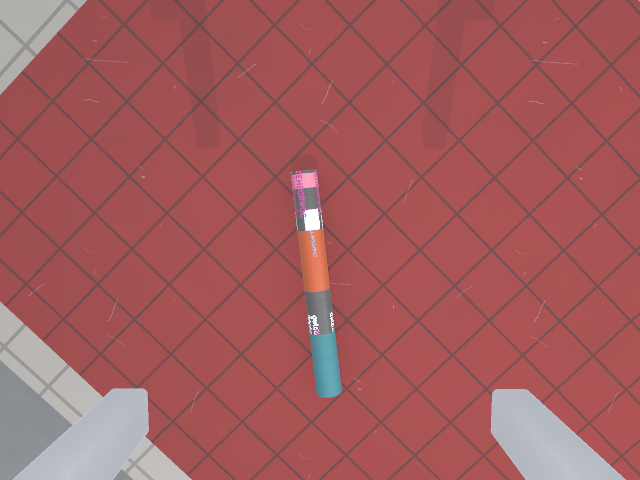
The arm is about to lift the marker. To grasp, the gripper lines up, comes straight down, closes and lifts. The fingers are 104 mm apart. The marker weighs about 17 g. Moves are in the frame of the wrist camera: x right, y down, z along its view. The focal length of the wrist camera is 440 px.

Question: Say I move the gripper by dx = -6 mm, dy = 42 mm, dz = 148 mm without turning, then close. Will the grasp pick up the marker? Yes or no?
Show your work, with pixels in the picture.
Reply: Open fingertips: [229, 386] and [391, 386]
Their height above the table: 5 mm
Way in: clear.
The fingers overlap it by 11 mm from their tips.
Width at the pads: 16 mm
Once gripped, the pads press on it head-on.
Weight: about 17 g
Center of mass: [316, 284], 66 mm horizontally from the middle of where it's gripped
The pads can hold that.
Answer: Yes
